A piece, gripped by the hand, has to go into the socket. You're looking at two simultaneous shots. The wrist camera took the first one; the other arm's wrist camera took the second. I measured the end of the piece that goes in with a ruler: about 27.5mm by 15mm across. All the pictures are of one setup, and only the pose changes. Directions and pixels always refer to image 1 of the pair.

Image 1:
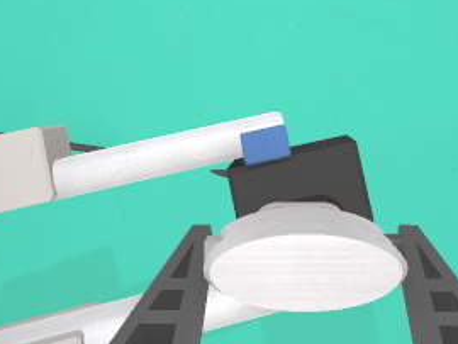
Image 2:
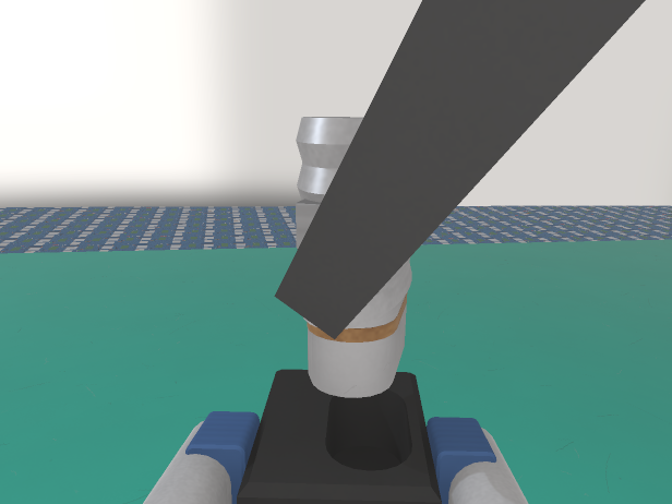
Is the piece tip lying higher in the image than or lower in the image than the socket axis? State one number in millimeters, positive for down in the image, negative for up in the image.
-2
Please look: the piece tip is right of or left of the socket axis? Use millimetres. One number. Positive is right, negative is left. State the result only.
0
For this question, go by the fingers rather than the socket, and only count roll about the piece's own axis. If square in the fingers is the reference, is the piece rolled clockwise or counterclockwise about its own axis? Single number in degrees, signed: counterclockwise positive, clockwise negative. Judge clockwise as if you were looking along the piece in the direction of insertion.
0
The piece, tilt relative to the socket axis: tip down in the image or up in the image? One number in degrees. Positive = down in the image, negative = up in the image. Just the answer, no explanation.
1
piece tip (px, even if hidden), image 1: (299,227)
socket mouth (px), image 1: (300,224)

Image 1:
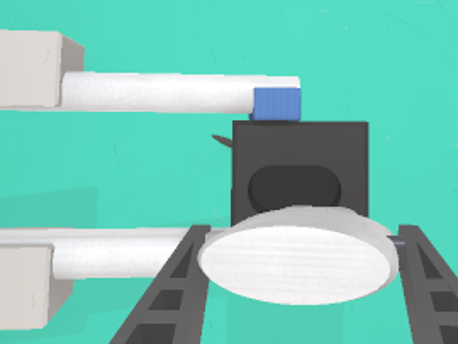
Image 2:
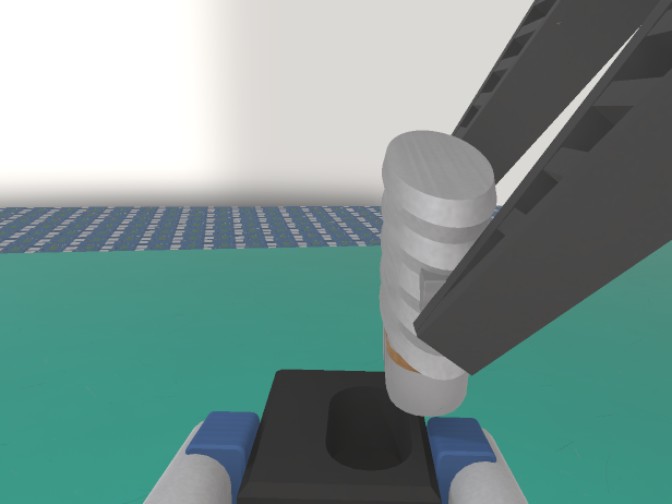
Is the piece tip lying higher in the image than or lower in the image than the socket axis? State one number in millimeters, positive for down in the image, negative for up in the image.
11
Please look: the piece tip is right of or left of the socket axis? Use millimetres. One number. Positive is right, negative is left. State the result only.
7
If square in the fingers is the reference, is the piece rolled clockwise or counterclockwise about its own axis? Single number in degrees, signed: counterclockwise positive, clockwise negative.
0
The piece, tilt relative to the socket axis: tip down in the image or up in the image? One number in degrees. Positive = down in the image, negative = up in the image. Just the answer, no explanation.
2
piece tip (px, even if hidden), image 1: (318,232)
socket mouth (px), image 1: (294,191)

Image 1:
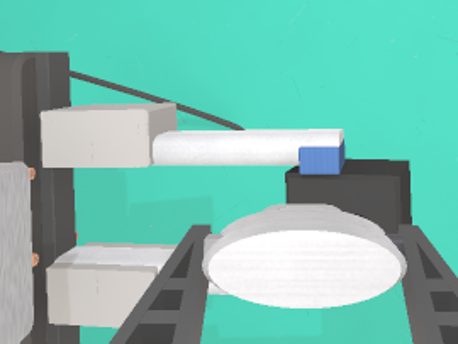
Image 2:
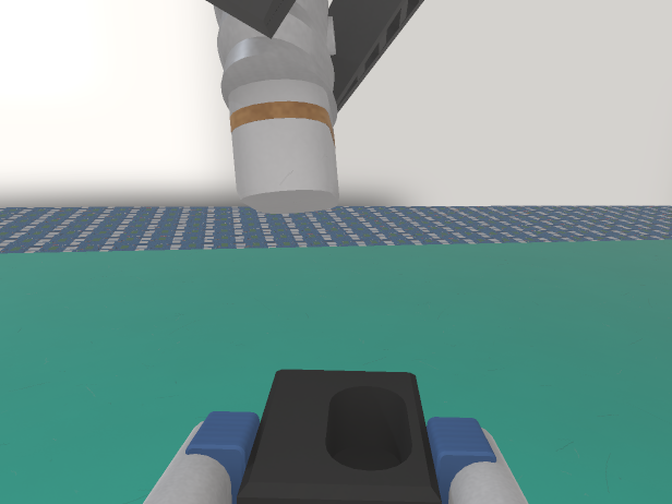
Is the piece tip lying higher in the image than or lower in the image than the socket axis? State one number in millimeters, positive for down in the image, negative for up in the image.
-14
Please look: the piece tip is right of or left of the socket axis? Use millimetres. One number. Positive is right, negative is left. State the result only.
0
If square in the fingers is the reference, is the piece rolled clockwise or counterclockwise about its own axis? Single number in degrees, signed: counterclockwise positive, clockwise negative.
0
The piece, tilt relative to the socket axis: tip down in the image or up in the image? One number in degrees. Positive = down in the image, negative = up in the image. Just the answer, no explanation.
7
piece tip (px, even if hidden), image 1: (302,230)
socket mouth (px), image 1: (337,234)
